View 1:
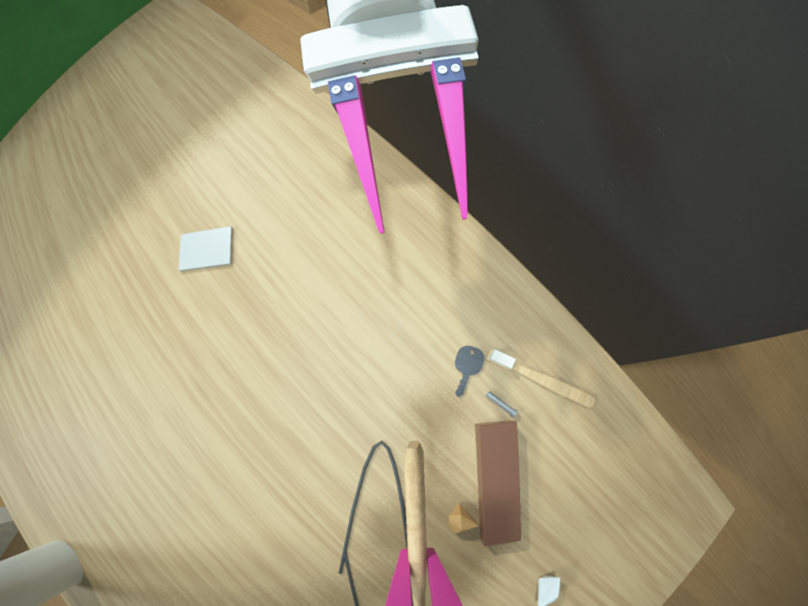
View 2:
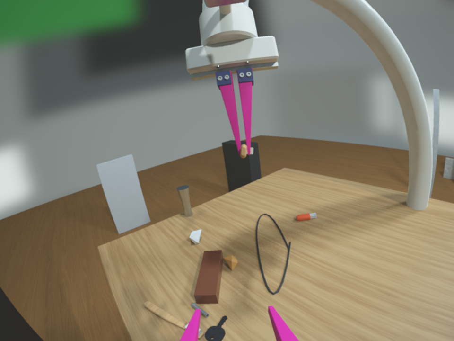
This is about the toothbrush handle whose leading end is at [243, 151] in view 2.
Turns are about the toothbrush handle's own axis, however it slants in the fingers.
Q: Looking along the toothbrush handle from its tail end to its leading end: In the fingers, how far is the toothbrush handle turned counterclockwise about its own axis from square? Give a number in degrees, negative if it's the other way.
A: +11

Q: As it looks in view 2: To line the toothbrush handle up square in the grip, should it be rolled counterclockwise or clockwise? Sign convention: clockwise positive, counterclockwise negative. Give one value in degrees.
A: -11
